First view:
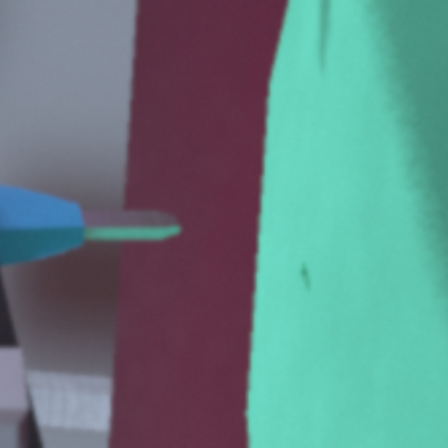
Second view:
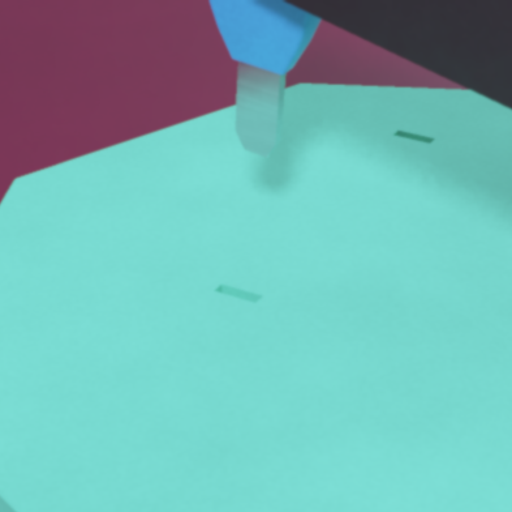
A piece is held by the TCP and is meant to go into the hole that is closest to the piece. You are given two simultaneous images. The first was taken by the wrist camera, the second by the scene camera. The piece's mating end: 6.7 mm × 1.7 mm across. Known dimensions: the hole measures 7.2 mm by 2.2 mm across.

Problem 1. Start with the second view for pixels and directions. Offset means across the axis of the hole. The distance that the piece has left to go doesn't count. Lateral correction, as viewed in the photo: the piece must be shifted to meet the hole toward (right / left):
Left
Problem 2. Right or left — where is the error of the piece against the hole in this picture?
Right
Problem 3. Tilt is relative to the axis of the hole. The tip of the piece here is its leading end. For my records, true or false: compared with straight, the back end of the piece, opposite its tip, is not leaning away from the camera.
True
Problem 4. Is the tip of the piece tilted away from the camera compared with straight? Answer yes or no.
yes
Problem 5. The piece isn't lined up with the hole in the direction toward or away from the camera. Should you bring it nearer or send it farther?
Nearer
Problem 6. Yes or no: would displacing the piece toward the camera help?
Yes
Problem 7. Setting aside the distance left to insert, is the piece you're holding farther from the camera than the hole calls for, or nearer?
Farther
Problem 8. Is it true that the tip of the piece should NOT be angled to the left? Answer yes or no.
yes
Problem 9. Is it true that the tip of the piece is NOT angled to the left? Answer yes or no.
no
